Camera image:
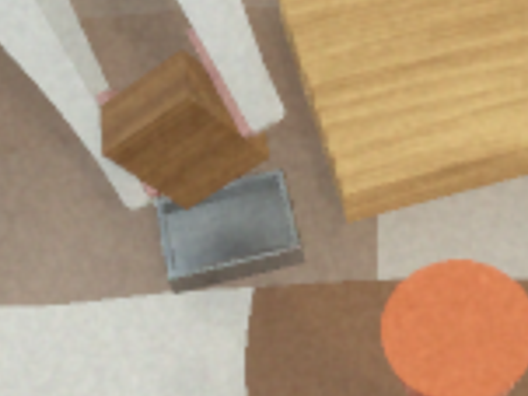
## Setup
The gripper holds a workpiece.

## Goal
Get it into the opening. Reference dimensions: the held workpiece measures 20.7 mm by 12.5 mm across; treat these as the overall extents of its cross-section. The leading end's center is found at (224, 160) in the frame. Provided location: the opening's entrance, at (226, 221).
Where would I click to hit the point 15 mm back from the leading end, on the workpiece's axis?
(173, 124)

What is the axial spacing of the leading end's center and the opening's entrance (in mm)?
16 mm

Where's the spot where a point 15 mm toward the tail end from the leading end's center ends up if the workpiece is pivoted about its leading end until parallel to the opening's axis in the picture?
(212, 117)

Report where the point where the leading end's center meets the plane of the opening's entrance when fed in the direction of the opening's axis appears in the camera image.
(235, 201)

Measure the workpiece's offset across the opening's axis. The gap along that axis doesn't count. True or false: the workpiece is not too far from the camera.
False

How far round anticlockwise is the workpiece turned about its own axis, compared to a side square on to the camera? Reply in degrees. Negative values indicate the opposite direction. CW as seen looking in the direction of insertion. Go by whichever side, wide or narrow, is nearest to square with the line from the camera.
-33

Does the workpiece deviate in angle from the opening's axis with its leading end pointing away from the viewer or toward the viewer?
toward

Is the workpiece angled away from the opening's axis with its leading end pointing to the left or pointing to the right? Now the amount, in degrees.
right, 29 degrees

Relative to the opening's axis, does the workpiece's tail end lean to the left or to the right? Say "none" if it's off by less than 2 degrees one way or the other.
left

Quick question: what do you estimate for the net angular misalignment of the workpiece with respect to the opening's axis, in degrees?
31 degrees
